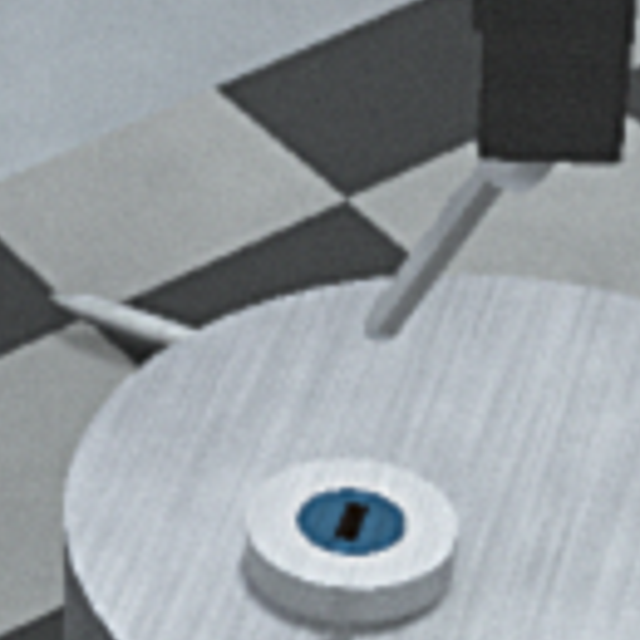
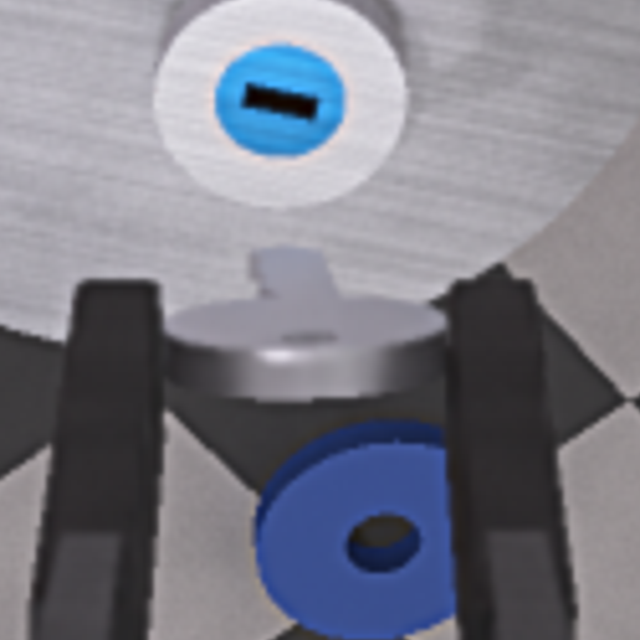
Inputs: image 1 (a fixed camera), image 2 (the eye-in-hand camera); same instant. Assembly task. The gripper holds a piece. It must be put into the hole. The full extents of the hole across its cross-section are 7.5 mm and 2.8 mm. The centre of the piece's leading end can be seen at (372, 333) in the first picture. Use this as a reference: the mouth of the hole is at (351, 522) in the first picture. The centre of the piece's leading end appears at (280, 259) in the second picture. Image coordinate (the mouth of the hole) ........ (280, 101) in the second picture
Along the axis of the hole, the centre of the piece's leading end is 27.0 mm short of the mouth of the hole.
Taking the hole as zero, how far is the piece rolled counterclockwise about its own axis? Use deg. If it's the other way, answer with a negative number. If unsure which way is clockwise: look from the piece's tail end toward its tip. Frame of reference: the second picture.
13
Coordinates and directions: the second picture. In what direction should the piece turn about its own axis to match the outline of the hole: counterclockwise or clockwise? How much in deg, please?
Clockwise, 13°
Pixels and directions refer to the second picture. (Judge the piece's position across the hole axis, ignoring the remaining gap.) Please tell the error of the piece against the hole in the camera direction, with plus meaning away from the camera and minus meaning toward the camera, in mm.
-1.2 mm
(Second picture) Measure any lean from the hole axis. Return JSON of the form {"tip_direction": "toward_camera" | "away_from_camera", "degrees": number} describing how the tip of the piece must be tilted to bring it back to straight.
{"tip_direction": "toward_camera", "degrees": 27}
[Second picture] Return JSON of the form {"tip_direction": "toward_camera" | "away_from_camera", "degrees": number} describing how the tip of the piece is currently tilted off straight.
{"tip_direction": "away_from_camera", "degrees": 27}
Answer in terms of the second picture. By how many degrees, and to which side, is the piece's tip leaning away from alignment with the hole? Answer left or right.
3 degrees, left
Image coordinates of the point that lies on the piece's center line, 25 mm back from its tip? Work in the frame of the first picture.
(485, 177)
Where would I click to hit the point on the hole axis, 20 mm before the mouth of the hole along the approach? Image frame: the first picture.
(359, 382)
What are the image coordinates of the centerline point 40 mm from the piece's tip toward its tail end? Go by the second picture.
(307, 352)
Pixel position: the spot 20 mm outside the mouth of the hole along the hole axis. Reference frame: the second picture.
(277, 223)
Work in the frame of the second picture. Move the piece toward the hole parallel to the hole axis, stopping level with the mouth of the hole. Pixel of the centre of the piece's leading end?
(284, 91)
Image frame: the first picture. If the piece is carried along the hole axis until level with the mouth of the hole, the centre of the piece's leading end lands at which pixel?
(361, 524)
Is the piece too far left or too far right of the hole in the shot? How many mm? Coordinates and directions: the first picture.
Right, 1.2 mm
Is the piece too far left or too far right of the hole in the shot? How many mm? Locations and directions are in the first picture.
Right, 1.2 mm
